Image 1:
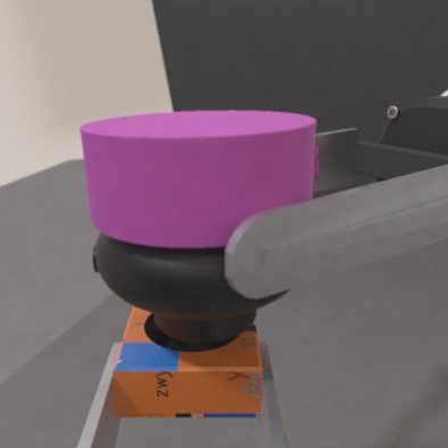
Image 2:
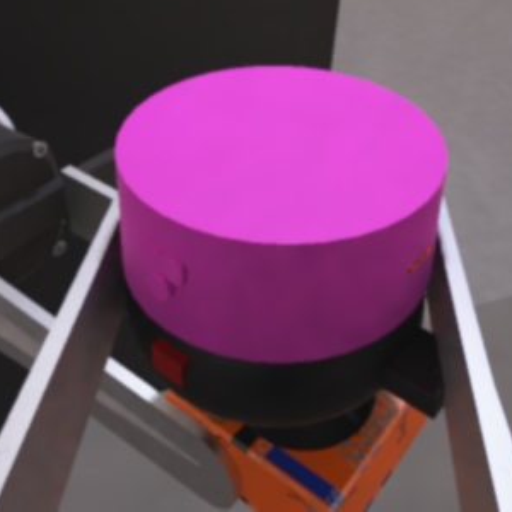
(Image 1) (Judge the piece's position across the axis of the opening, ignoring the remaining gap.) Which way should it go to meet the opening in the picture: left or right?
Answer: Left

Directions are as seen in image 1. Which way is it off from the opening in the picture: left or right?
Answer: Right

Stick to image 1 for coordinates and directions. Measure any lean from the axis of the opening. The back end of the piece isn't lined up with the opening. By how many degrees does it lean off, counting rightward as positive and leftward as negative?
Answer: -1.5°

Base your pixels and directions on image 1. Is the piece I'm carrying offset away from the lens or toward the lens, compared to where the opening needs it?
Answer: It's offset toward the lens.
